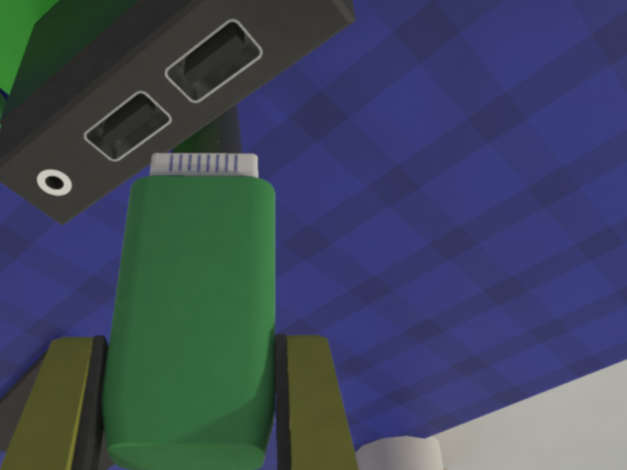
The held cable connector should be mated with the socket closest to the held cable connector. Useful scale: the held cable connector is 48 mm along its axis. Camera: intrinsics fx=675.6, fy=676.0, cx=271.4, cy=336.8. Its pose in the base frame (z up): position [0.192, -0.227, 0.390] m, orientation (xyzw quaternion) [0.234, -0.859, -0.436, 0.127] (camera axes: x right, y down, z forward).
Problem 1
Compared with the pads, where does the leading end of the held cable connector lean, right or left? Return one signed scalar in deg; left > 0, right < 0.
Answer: -1
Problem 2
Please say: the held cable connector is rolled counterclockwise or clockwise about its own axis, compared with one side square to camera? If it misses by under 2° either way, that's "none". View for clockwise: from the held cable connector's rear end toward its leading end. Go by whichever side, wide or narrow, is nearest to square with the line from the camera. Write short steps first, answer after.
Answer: Across its leading end, its midline runs from [154, 169] to [257, 170]
Square to the camera, that would run from [154, 165] to [257, 174]
So it's rolled about 7° counterclockwise
So: Counterclockwise
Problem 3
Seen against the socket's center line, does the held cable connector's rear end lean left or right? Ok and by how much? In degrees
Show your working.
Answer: Leading end at [206, 170]
30 mm back along its center line: [195, 332]
If it were straight, that would be at [196, 318]
The difference has a component of 0.5 px left
At about 7.4 px/mm, that's 0.5 / 7.4 = 0.1 mm
Its rear end leans asin(0.1 / 30) = 0° that way
So: 0°
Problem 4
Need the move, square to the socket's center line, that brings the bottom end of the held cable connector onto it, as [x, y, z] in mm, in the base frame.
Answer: [0.0, 0.0, 0.0]
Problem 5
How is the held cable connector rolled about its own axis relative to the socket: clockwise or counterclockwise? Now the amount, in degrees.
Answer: 38° clockwise
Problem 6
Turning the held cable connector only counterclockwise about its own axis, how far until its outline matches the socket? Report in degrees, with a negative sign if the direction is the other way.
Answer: +38
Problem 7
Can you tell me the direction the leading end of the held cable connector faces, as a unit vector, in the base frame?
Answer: [0.04, -0.10, -0.99]
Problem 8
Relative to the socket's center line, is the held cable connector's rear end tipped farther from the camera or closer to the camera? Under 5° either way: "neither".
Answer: Farther
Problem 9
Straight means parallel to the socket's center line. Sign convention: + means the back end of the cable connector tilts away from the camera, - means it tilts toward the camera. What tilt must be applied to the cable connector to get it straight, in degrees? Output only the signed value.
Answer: -7
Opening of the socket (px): [213, 63]
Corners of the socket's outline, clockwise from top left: [164, 72], [233, 18], [262, 53], [194, 102]
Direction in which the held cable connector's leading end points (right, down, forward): [0.00, -0.87, 0.49]
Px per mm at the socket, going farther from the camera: 4.9
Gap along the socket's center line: 29.9 mm
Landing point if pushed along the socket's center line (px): [213, 63]
